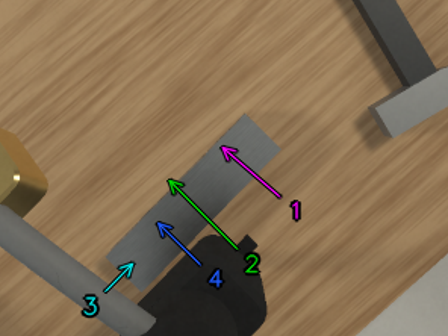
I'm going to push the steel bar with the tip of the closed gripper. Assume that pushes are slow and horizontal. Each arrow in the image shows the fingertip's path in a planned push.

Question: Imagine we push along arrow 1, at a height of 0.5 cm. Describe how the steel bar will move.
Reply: It slides, and turns counterclockwise by about 20° (seen from above).
